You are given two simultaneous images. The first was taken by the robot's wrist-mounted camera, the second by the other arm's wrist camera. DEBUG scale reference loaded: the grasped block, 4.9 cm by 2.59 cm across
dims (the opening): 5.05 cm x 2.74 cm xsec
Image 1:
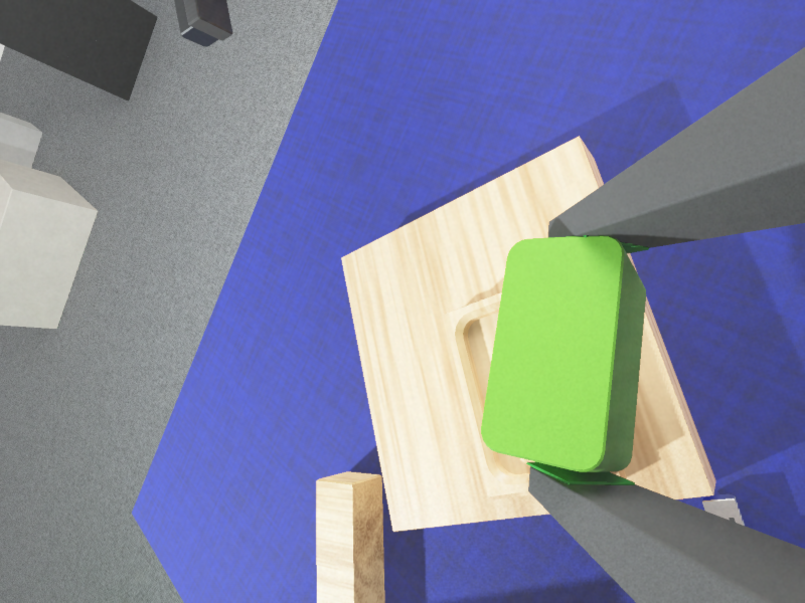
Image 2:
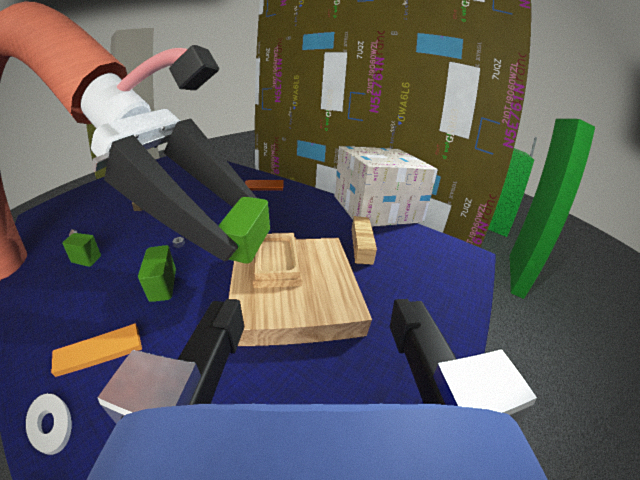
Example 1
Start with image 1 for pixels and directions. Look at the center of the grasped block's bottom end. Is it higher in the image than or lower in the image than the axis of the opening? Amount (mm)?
5 mm higher
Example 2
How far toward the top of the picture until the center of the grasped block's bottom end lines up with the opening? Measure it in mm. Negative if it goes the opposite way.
-5
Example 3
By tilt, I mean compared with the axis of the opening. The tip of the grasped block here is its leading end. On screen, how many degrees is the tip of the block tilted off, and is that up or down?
9.1°, down
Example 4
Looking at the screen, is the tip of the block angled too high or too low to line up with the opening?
Too low
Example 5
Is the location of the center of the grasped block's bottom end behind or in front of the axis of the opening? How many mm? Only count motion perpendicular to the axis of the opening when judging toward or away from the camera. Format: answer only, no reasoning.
24 mm in front
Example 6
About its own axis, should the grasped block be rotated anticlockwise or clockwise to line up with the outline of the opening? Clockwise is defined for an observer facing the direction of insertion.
Anticlockwise
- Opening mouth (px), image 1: (515,387)
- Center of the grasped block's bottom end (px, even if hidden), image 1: (585,366)
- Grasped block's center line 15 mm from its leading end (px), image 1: (568,356)
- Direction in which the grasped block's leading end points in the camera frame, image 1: [0.56, 0.28, 0.78]
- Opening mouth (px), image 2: (276,251)
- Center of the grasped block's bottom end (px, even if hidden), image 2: (247,241)
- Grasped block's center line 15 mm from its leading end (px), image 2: (245,228)
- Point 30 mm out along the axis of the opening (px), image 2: (275,221)
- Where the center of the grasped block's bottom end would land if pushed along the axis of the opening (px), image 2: (248,251)
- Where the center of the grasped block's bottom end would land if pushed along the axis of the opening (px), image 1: (595,367)
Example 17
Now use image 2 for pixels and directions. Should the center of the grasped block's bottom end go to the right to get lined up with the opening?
Yes
